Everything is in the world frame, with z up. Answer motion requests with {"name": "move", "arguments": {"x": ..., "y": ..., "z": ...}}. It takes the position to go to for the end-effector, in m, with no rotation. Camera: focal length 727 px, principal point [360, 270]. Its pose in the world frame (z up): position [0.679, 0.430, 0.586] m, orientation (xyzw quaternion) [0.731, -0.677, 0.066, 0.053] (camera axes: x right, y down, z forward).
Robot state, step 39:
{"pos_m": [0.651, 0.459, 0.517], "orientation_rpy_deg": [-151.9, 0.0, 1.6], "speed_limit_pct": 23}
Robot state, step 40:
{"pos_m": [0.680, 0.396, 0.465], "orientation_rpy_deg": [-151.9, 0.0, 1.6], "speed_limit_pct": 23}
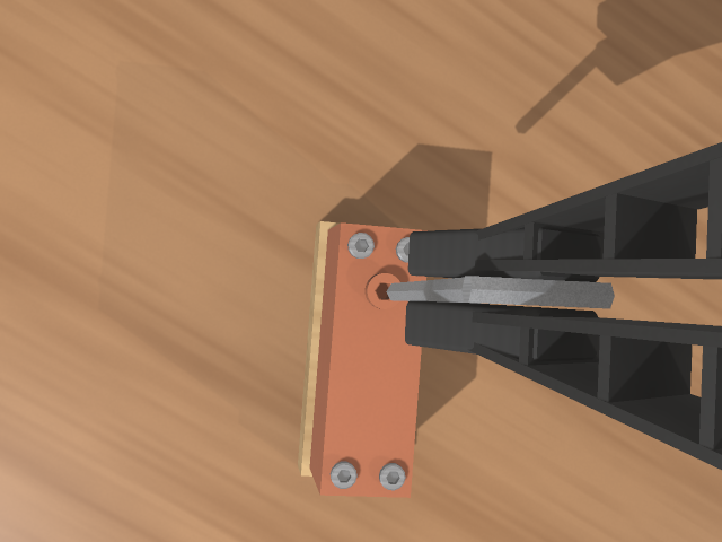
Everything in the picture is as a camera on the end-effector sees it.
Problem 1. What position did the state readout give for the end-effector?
[0.680, 0.396, 0.465]
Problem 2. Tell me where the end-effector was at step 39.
[0.651, 0.459, 0.517]
